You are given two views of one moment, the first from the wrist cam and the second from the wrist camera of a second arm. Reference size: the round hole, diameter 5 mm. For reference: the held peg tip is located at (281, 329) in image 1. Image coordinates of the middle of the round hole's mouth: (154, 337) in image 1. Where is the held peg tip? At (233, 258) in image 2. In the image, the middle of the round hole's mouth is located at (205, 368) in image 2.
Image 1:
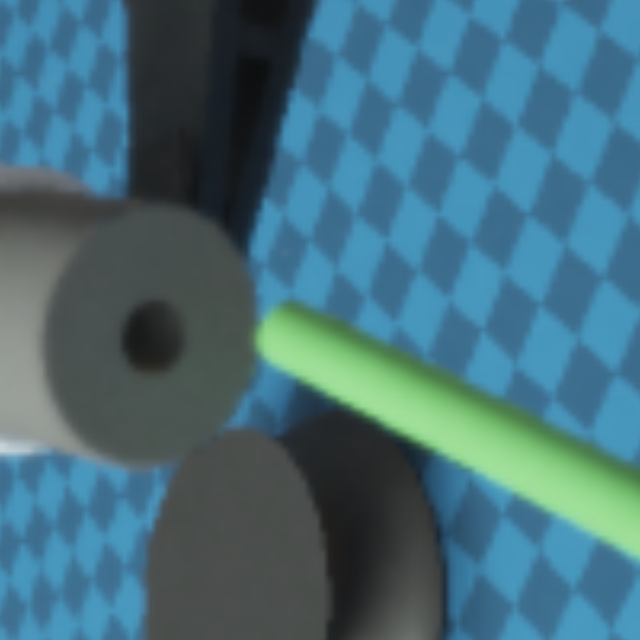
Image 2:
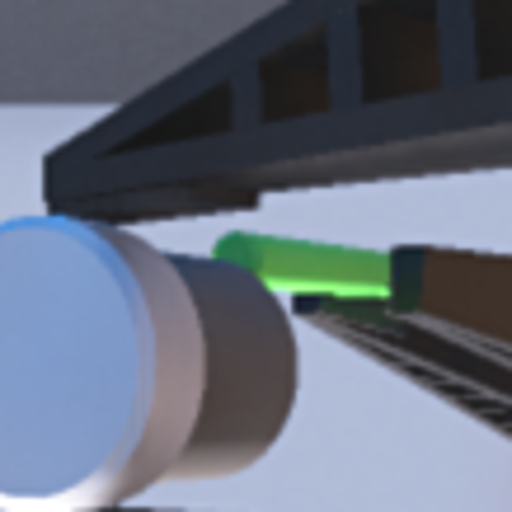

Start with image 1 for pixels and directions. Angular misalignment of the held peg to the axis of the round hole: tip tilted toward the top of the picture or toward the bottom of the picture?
up

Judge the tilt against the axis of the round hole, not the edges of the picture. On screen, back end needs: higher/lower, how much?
Higher, 10.3°

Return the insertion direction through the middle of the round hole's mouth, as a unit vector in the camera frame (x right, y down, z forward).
[-0.52, -0.21, 0.83]

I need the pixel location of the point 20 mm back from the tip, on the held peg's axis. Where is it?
(475, 427)

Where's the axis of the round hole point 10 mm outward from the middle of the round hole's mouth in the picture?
(242, 355)

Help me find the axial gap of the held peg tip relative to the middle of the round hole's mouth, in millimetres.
2

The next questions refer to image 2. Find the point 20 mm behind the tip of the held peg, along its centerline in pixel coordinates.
(307, 265)

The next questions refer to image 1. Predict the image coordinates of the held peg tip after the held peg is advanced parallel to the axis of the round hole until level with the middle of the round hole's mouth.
(266, 326)

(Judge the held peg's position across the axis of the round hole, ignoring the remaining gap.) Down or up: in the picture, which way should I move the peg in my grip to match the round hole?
down

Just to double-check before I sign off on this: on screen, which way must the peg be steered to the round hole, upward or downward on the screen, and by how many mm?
Downward, 2 mm

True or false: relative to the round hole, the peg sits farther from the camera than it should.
True

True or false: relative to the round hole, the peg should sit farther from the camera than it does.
False

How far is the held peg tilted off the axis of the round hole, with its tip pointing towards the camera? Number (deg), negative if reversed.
+2.9

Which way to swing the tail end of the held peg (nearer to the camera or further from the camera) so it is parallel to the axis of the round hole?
nearer

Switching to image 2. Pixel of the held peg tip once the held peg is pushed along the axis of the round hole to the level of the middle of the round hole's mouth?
(222, 257)

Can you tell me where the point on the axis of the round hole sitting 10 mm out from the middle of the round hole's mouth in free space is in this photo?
(266, 370)

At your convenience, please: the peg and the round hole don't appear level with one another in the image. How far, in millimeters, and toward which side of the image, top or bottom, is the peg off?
Toward the top, 9 mm

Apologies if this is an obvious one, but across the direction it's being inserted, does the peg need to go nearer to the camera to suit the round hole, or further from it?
further
